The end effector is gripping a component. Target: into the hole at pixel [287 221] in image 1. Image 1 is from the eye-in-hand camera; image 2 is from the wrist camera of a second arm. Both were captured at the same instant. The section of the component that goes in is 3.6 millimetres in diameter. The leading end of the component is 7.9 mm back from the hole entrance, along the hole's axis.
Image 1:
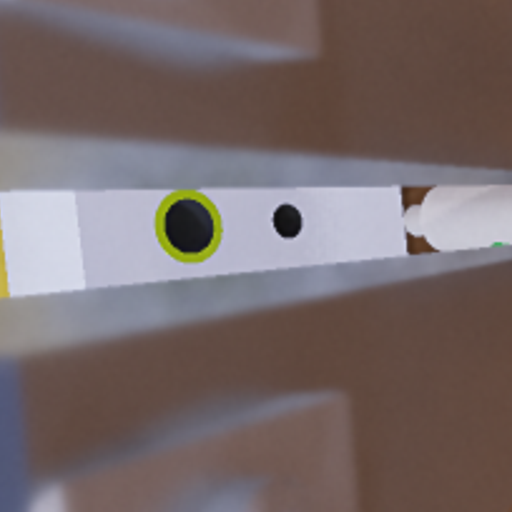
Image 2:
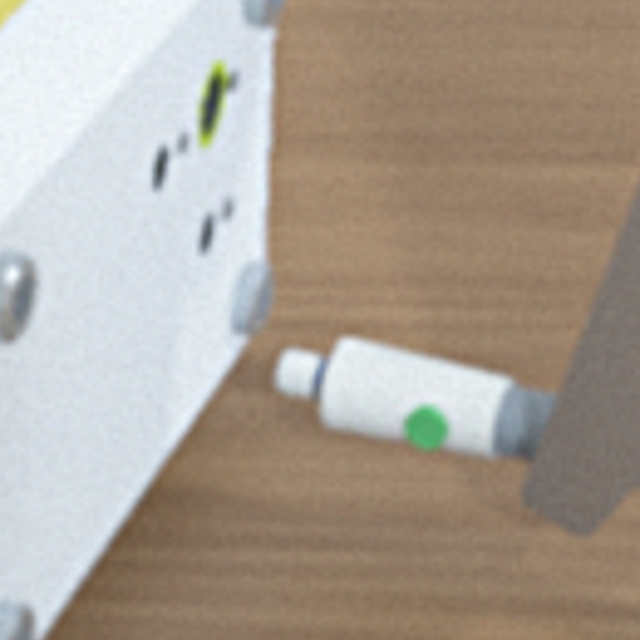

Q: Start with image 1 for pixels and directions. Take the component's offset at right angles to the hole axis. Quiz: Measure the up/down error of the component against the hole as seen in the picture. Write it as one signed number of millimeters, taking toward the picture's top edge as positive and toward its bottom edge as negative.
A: -2 mm
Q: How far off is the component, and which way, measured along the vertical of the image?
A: 2 mm toward the bottom
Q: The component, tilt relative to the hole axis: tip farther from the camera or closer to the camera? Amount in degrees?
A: farther, 1°
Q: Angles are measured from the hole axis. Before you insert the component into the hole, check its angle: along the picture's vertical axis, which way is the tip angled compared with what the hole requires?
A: Up
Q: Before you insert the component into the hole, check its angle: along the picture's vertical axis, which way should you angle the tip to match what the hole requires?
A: Down
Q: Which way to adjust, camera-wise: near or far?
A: Near.
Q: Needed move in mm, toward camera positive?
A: 11 mm
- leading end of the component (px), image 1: (414, 220)
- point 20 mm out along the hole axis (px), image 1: (418, 204)
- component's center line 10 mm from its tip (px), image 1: (478, 216)
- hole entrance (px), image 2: (207, 233)
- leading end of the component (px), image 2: (285, 370)
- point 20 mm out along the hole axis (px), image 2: (433, 278)
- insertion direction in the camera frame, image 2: [-0.91, -0.19, 0.38]
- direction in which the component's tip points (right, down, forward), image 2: [-0.89, -0.20, 0.42]
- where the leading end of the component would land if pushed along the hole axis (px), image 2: (199, 352)
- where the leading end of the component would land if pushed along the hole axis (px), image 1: (366, 226)
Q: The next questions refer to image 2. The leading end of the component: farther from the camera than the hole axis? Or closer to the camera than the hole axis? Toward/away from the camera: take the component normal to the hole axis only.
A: farther
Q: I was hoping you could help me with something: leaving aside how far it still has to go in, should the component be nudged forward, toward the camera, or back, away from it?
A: forward
